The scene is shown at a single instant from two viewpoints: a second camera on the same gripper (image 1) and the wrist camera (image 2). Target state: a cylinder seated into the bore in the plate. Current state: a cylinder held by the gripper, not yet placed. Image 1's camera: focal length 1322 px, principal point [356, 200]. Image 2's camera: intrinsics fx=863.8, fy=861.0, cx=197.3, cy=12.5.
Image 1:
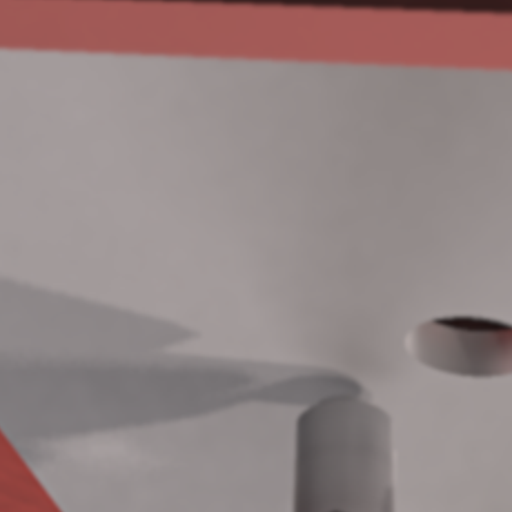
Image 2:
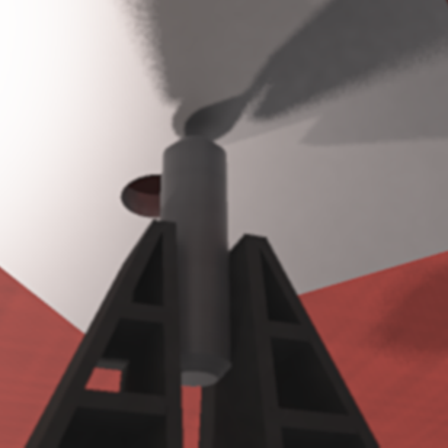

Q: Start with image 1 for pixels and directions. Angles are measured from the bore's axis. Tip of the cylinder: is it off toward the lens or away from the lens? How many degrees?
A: Away from the lens, 7°
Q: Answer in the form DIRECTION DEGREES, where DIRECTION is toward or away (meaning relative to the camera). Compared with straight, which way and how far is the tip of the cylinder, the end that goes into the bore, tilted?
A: away 7
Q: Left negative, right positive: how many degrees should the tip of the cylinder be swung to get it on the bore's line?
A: 6°
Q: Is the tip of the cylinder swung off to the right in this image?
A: No.
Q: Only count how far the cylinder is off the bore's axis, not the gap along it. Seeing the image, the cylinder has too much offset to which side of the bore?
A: The left
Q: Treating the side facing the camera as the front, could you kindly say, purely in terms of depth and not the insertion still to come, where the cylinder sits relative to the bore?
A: Behind it
